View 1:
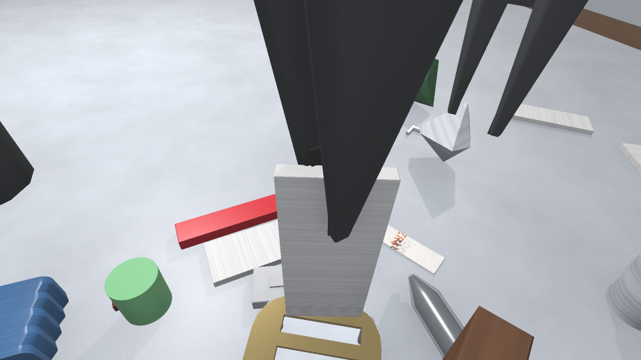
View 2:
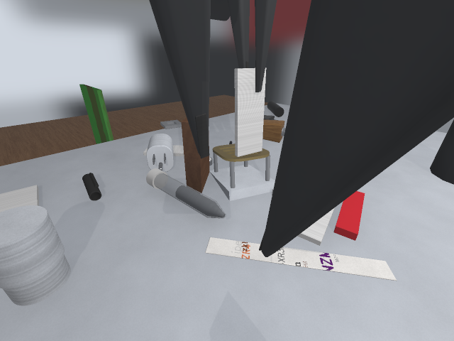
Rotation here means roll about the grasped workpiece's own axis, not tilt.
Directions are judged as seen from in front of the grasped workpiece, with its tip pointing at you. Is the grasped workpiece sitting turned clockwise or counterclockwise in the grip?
Counterclockwise
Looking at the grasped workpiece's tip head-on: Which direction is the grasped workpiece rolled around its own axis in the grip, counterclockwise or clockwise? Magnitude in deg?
Counterclockwise, 29°
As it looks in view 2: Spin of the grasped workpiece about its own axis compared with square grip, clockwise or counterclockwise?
Clockwise
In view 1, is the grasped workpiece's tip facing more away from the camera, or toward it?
Away
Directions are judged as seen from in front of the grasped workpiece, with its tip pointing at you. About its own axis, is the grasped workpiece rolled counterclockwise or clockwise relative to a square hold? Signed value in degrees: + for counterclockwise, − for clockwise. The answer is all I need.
29
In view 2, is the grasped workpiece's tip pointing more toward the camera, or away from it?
Away
